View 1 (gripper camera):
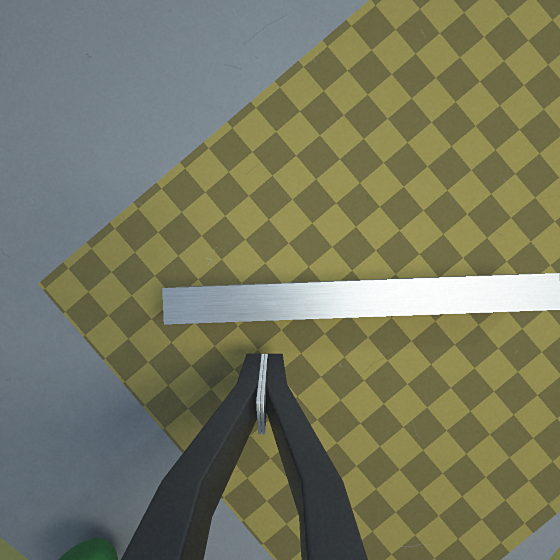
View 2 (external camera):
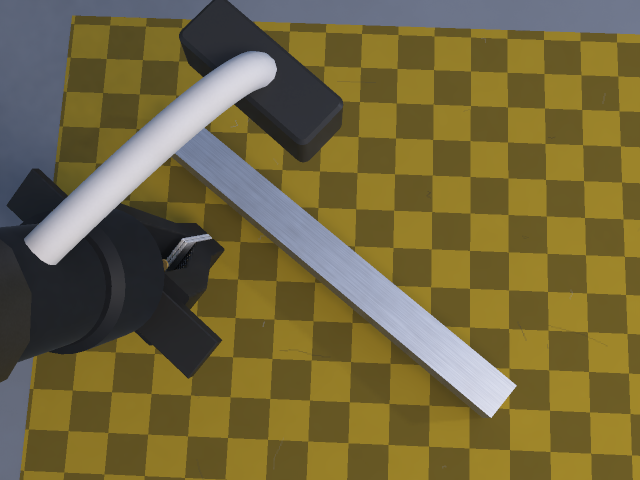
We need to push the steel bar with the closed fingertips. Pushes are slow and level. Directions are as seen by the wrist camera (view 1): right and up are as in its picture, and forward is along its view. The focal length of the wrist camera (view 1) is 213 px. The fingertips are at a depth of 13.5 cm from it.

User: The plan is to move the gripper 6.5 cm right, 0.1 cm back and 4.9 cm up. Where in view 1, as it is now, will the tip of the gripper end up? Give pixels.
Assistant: (368, 290)

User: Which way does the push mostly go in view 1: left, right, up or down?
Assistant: right

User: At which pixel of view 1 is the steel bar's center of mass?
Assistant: (353, 297)

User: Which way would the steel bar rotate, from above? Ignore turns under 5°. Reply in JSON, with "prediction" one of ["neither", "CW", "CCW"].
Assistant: {"prediction": "neither"}
